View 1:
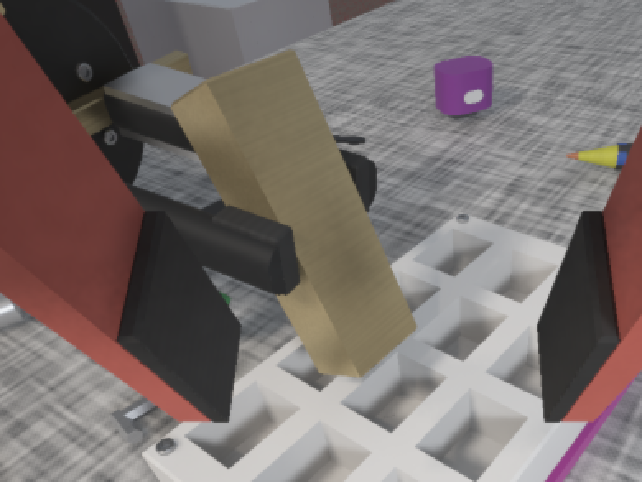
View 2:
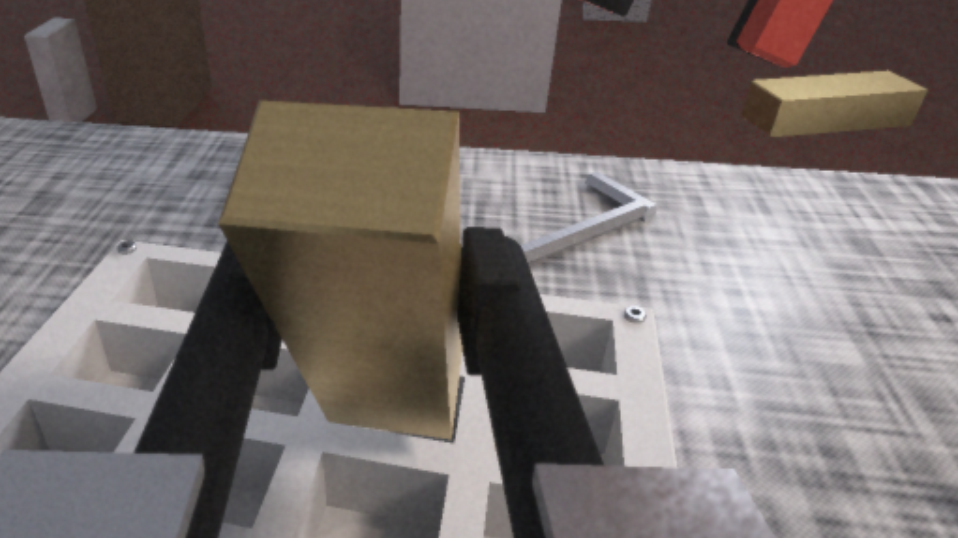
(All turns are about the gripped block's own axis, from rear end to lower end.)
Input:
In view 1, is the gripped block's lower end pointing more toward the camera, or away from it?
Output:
Away
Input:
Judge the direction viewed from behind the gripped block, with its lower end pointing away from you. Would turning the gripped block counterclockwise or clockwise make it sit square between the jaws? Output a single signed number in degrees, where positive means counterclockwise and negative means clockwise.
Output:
9
